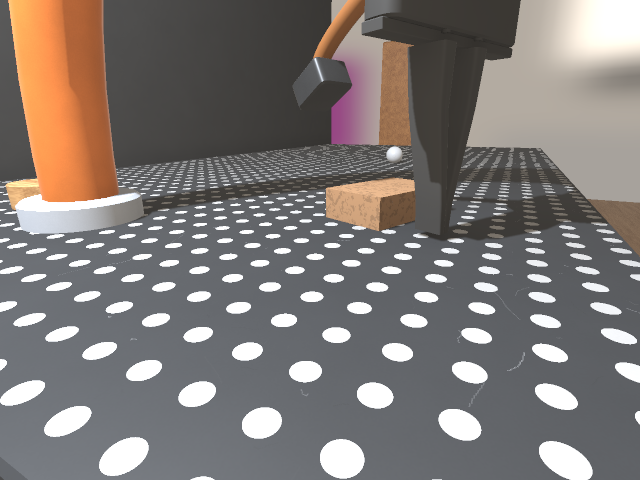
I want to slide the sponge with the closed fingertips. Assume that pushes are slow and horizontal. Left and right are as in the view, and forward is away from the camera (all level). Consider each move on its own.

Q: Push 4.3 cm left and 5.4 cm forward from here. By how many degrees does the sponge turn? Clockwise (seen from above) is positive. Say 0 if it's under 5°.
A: 36

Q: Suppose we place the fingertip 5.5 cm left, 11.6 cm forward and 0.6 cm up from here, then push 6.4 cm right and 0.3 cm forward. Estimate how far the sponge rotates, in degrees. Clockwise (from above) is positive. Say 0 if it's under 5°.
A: 17

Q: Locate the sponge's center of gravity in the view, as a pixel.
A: (386, 200)

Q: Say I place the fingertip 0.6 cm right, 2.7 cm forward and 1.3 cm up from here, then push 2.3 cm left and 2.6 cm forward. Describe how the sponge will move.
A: It slides, and turns clockwise by about 10° (seen from above).

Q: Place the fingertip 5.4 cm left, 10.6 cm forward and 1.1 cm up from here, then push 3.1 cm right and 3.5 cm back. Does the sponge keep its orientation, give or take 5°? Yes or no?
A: Yes

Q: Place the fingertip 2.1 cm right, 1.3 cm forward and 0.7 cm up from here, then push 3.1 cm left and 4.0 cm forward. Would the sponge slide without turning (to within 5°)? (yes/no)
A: yes

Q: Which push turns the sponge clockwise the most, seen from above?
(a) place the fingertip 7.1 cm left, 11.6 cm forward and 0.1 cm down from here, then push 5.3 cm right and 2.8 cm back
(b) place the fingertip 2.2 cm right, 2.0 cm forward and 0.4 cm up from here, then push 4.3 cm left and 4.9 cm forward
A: (a)

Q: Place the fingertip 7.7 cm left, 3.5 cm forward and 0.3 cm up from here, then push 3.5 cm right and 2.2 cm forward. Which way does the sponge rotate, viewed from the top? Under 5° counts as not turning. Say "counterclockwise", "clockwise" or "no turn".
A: no turn

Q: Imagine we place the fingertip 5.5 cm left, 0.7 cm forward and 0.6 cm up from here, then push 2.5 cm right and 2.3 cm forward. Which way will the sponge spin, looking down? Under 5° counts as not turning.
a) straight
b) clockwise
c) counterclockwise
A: c

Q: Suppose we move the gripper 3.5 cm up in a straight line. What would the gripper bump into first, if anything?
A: Nothing

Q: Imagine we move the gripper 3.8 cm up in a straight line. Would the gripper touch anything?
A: No.

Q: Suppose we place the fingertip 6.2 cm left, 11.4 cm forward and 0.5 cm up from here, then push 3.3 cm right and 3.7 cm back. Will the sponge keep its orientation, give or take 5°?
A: Yes.

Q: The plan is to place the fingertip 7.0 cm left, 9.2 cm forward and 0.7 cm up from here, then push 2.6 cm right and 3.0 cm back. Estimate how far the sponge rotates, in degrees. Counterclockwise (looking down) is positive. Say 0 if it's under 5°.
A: 21

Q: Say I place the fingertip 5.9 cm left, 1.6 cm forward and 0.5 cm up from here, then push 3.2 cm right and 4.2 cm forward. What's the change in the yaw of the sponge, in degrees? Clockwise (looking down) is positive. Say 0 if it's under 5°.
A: 0
